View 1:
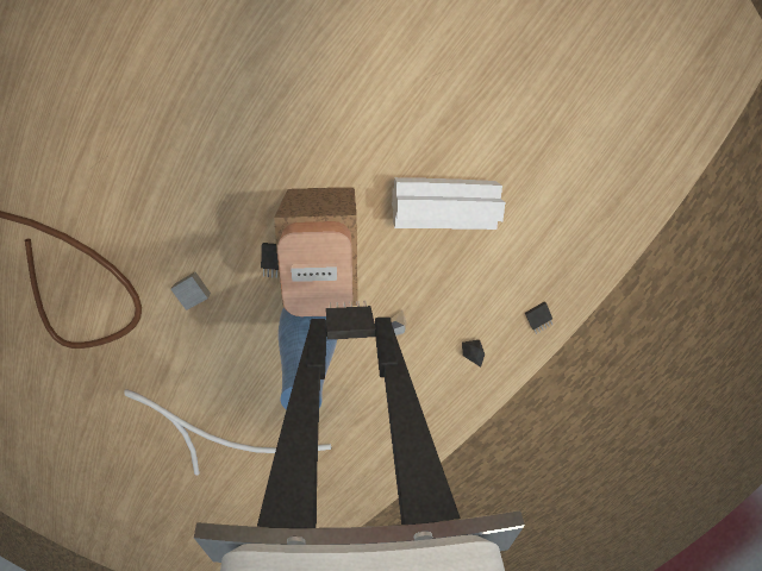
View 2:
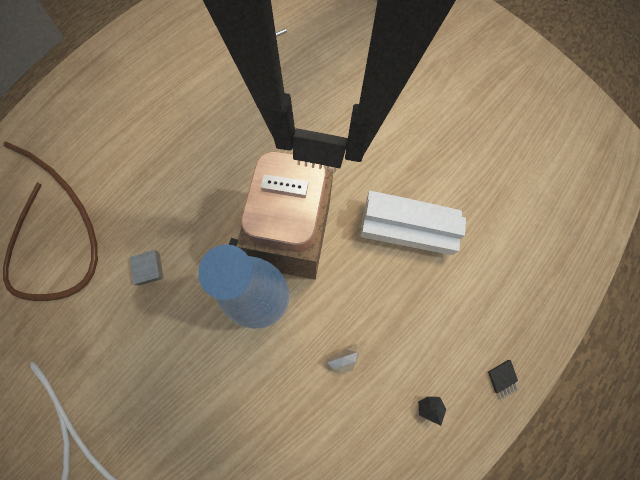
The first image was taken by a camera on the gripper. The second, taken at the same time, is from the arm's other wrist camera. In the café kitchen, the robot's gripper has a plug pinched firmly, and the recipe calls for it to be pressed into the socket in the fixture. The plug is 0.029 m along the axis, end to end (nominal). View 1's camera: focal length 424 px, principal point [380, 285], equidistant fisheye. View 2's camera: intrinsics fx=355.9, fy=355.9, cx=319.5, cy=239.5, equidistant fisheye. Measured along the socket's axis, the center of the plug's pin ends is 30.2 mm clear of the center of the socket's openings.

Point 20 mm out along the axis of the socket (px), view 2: [281, 168]
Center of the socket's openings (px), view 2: [284, 184]
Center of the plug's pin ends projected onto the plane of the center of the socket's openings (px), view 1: [346, 275]
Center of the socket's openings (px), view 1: [314, 274]
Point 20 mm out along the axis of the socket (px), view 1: [311, 291]
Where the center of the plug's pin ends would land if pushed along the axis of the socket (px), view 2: [316, 192]

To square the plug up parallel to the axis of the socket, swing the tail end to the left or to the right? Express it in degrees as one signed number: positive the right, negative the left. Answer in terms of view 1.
-3.1
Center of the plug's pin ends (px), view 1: [347, 302]
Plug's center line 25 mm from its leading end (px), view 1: [350, 330]
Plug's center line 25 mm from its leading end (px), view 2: [320, 141]
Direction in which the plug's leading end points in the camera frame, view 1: [-0.13, -0.47, 0.87]

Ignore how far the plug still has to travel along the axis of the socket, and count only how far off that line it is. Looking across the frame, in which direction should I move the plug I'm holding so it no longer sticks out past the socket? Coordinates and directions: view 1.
To the left.
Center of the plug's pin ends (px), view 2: [316, 167]

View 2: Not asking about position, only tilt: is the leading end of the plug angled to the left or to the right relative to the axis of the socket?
Left

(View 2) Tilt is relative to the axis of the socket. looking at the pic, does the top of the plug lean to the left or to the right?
right
